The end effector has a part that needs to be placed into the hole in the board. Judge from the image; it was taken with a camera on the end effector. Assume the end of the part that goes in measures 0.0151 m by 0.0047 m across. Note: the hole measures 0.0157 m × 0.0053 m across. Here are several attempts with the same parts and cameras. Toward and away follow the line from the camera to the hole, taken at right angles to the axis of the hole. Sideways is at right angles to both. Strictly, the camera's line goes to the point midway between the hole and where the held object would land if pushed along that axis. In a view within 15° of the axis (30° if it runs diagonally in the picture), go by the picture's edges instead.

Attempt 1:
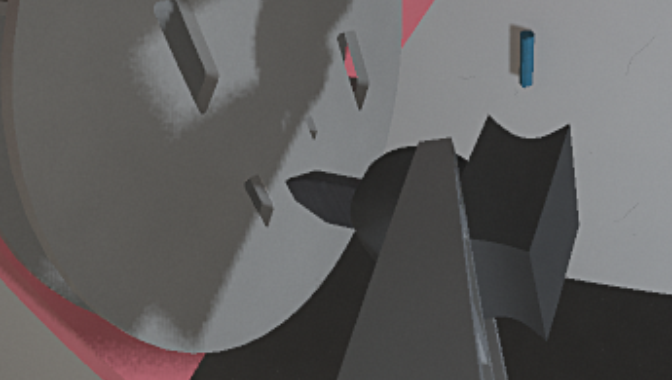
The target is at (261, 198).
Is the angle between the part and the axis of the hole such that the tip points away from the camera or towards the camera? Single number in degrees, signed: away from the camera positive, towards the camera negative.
+1

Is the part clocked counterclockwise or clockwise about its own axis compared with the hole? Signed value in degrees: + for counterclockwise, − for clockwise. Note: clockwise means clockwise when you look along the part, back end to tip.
+2

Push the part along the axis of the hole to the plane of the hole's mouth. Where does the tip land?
(252, 178)

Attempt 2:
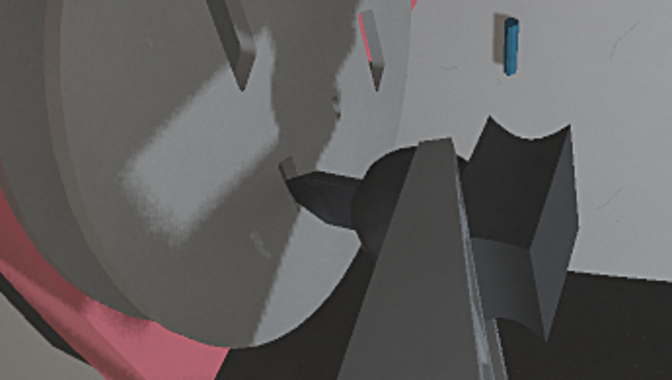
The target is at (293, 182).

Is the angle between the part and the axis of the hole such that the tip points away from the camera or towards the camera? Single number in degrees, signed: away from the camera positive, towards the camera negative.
+5

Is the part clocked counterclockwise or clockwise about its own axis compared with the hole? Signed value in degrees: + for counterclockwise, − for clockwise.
0

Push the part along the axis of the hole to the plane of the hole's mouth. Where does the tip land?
(287, 187)

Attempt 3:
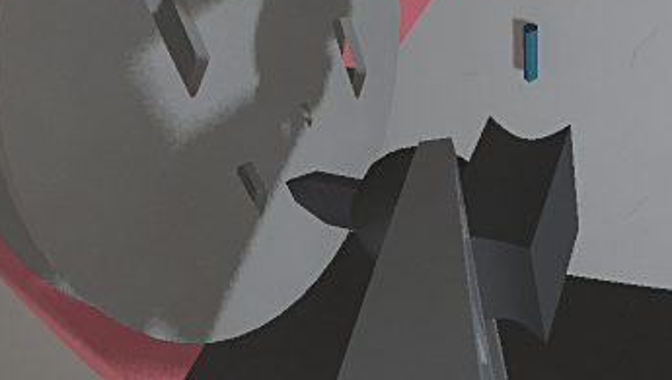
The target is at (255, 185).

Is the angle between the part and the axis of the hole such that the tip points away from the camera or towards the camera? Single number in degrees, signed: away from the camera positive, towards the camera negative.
0

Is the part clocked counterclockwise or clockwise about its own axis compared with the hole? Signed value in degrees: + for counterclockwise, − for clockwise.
0

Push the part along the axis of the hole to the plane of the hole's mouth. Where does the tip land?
(252, 179)

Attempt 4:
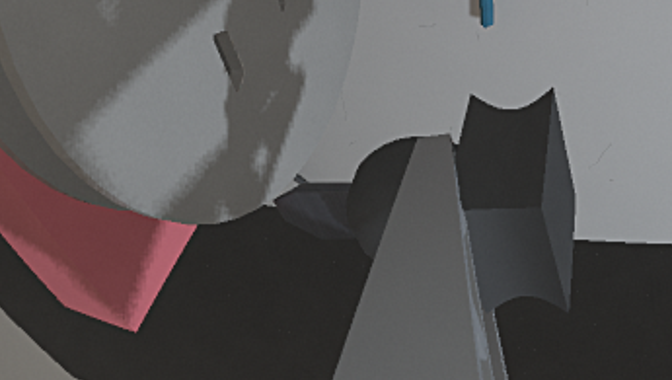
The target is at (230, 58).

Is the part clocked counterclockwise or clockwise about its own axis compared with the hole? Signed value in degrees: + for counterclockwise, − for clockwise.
0

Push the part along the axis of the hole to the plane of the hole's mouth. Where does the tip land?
(227, 199)

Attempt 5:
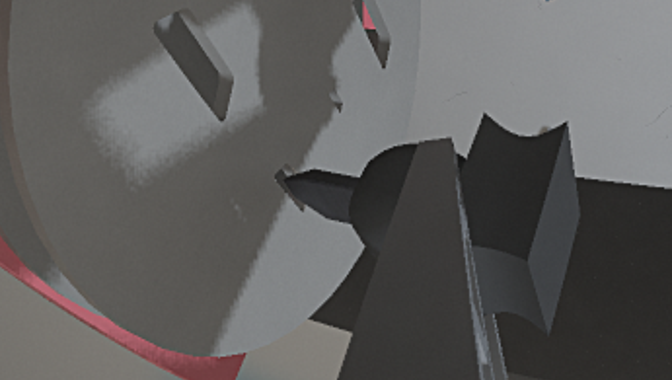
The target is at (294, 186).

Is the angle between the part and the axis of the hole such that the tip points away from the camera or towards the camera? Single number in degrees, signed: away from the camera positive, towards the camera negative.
0

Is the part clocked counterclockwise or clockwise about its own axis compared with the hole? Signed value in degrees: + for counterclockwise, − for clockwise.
-4

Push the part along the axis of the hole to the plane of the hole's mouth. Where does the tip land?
(279, 183)

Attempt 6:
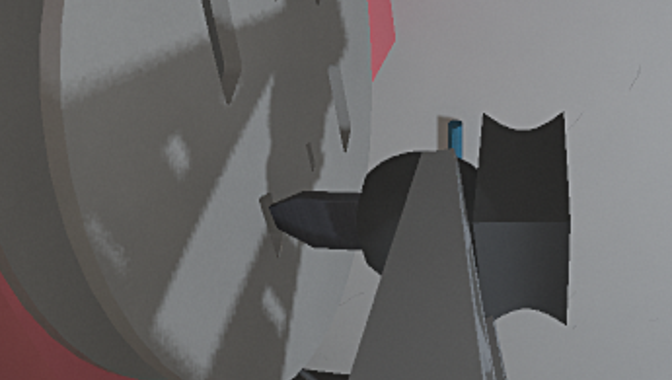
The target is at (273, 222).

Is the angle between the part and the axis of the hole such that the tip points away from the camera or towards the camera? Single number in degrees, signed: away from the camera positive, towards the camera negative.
-2

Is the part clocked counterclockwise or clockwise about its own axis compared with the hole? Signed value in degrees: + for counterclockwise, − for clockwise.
+9

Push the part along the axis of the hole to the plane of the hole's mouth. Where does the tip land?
(273, 214)

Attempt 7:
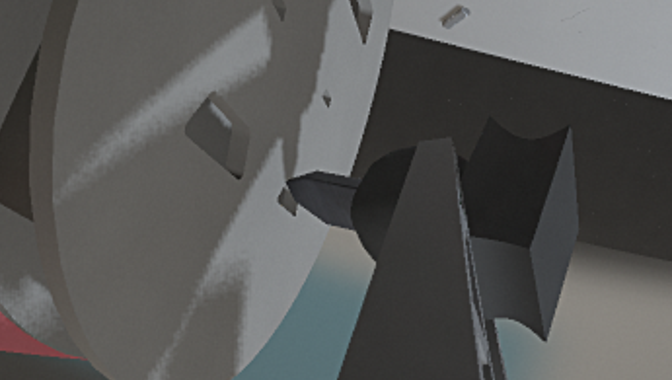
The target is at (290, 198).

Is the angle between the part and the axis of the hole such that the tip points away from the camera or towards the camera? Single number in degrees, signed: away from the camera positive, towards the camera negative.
+16

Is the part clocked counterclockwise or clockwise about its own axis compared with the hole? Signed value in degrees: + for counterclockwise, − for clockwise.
-24

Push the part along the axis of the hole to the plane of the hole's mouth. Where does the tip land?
(288, 187)

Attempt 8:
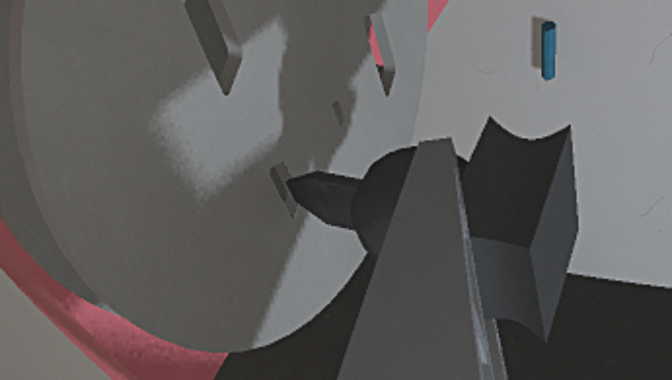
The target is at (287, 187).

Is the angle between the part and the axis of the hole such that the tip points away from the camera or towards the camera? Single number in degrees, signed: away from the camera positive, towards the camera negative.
0

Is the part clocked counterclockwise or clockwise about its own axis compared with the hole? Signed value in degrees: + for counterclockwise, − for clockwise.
0

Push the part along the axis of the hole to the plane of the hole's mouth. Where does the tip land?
(287, 187)
